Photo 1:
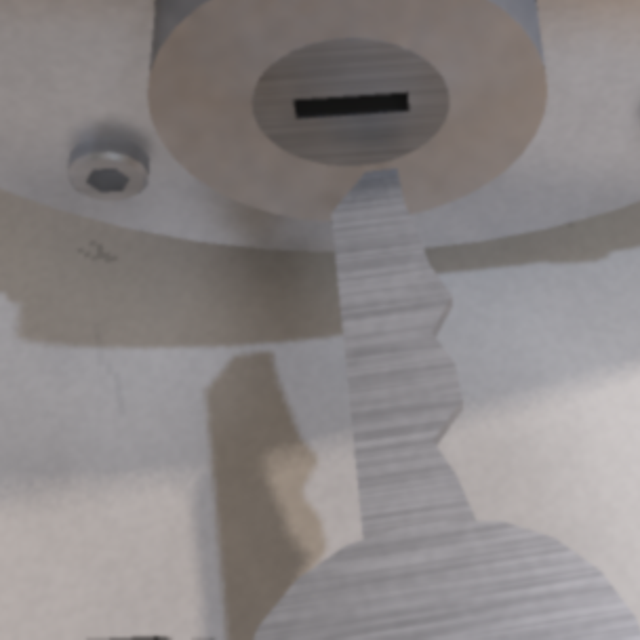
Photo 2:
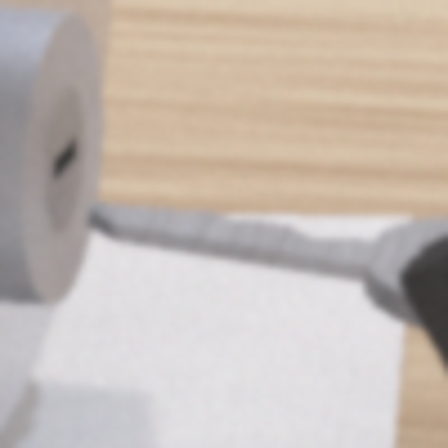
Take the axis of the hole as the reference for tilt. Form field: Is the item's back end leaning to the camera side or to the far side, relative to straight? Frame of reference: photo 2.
The back end leans 6° to the far side.
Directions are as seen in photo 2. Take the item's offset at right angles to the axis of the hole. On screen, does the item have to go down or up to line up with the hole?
Up
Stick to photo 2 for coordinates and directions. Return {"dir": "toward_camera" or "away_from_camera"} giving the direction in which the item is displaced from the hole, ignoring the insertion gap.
{"dir": "away_from_camera"}
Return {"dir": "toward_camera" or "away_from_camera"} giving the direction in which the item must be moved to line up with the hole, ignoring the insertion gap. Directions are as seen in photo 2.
{"dir": "toward_camera"}
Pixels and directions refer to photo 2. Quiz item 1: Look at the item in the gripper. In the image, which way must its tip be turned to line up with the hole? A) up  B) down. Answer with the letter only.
B
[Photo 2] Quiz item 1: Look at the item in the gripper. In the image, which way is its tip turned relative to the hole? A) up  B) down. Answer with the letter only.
A
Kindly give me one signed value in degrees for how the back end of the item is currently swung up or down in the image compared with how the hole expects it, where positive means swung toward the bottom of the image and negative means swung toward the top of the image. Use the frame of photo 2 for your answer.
+5°
